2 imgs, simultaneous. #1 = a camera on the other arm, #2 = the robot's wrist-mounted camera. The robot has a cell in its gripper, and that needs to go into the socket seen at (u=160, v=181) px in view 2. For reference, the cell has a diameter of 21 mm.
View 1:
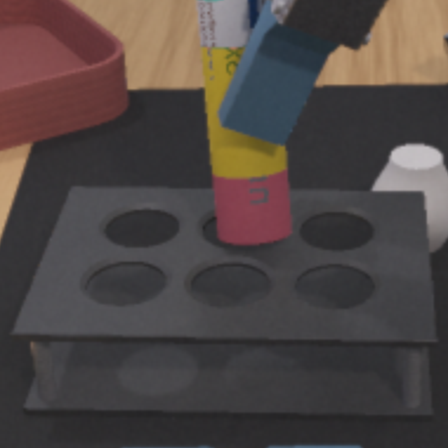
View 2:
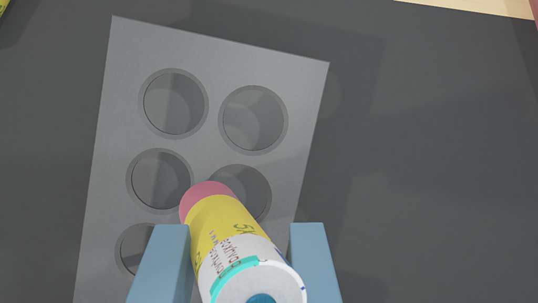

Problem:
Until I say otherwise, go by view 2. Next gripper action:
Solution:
Swing the cell's tail end 17° to the left, pivoting on its leading end. Shift the cell 17.6 mm to the left and 9.3 mm toward the top of the picture. Then push it straight in.

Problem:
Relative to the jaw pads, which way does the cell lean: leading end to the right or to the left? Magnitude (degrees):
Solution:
Left, 17°
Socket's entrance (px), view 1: (230, 281)
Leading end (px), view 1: (255, 234)
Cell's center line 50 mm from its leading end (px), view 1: (240, 59)
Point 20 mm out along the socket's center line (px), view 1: (227, 218)
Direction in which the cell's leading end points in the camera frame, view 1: [0.06, 0.96, 0.28]
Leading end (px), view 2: (208, 209)
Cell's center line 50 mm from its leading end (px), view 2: (238, 268)
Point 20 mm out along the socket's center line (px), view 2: (144, 198)
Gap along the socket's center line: 2.9 mm
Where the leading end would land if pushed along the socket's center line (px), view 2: (209, 206)
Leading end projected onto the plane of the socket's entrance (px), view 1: (255, 243)
